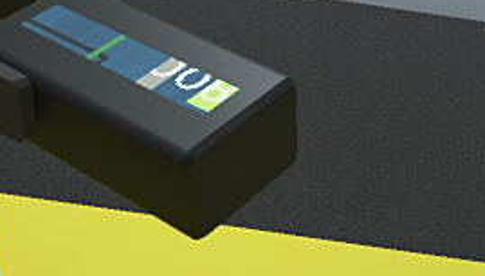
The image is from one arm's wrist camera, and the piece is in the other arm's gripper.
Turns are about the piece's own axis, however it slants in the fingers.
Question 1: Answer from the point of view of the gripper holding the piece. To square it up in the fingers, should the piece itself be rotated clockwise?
no
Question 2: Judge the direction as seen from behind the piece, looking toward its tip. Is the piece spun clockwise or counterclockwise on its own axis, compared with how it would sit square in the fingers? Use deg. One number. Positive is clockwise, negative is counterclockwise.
11
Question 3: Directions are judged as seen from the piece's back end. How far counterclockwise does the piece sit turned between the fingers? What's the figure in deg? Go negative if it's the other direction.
-11
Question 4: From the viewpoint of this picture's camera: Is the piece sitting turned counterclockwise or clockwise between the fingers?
counterclockwise
